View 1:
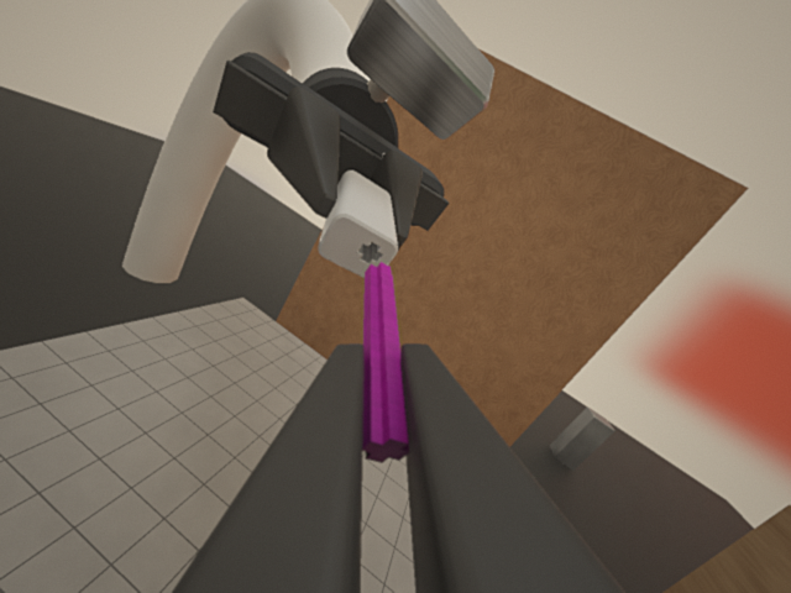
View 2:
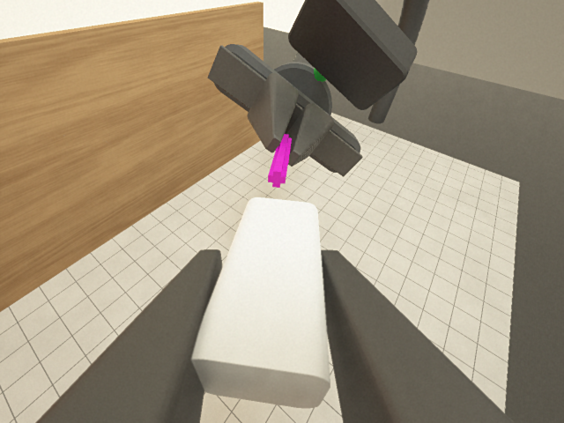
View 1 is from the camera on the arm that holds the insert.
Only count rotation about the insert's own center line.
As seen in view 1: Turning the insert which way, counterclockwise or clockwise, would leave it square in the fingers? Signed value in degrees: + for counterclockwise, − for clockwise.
31

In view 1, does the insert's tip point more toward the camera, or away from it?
away
